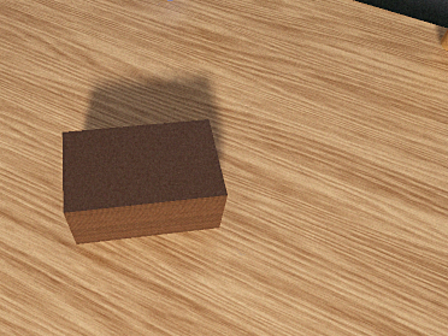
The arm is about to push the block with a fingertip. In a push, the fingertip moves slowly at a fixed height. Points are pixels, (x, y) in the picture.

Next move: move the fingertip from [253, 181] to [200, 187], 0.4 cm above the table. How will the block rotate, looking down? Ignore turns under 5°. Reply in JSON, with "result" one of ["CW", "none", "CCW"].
{"result": "none"}
